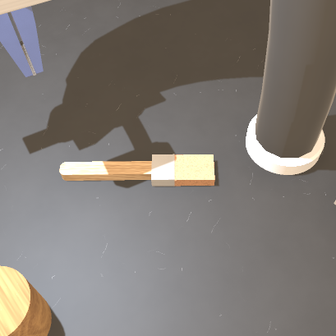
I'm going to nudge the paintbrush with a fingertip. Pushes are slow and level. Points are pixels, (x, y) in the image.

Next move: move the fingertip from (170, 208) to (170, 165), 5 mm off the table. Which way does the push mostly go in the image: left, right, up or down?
up

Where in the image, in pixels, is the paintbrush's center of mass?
(148, 170)

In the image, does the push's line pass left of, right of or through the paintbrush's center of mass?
Right of it

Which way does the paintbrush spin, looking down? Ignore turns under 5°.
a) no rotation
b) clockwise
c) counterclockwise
c
